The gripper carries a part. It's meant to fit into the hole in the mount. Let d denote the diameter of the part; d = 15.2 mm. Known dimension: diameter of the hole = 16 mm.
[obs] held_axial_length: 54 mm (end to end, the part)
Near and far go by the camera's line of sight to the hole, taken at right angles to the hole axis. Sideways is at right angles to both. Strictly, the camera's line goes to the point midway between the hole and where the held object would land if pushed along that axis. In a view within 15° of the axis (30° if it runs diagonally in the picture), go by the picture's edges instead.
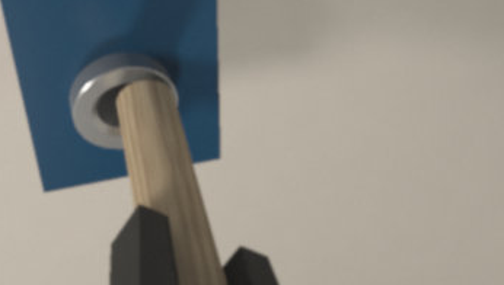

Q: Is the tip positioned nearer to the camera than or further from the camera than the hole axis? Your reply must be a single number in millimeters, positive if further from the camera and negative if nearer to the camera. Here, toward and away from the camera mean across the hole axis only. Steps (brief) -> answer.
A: Tip at (143, 94), hole at (125, 110)
Gap along the axis ≈ 1.0 mm
Pushed straight in, it lands at (142, 92)
Its miss has a component of 11.5 px nearer to the camera
Scale that way ≈ 2.73 px/mm
Offset = 11.5 / 2.73 = 4.2 mm
So: -4.2

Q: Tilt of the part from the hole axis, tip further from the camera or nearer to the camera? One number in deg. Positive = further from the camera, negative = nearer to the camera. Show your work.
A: If it were straight, the part would be seen about 44° from end-on
It's seen about 49° from end-on
Its rear end leans 49 - 44 = 5° further from the camera, so its tip points nearer to the camera
So: -5

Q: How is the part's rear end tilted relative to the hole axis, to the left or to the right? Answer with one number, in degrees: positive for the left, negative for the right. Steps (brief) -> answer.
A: Tip at (143, 94)
30 mm back along its center line: (166, 196)
If it were straight, that would be at (180, 186)
The difference has a component of 16.6 px to the left
At about 4.47 px/mm, that's 16.6 / 4.47 = 3.7 mm
Its rear end leans asin(3.7 / 30) = 7° that way, so its tip points to the right
So: 7
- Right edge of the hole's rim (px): (153, 101)
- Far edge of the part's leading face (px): (148, 108)
